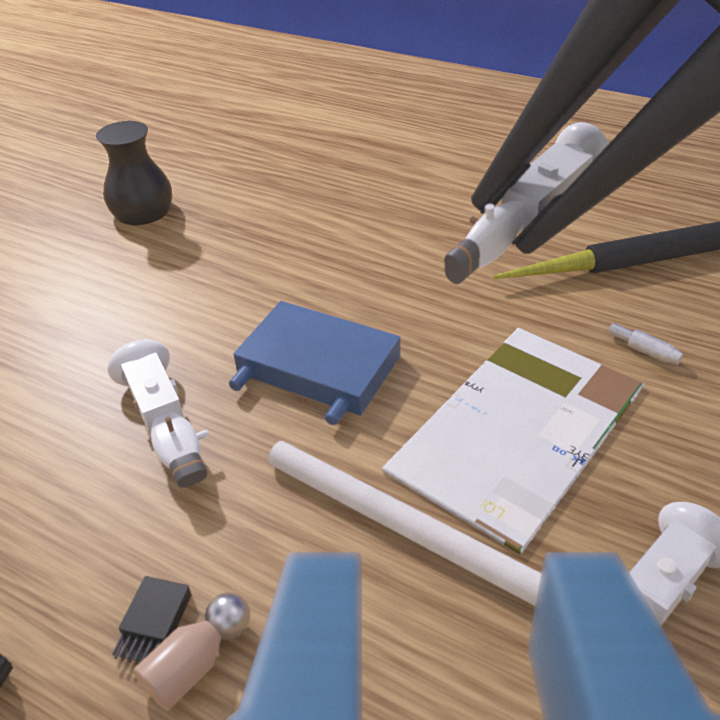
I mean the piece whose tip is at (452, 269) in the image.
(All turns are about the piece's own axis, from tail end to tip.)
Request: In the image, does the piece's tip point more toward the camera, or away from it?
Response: toward

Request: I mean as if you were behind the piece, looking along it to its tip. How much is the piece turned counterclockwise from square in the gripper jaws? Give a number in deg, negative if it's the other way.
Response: -28
